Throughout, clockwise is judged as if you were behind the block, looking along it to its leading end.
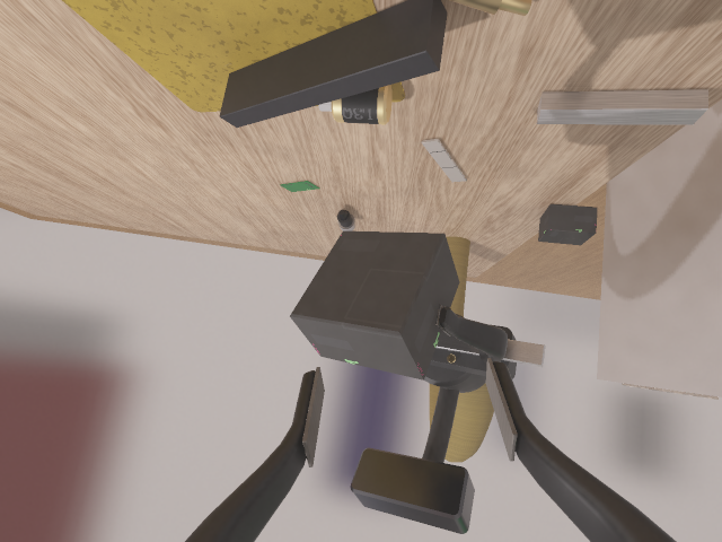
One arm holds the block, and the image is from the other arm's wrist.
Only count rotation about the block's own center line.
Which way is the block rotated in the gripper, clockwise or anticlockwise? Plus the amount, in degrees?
2° anticlockwise

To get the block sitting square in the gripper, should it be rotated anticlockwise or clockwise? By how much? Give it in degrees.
2° clockwise
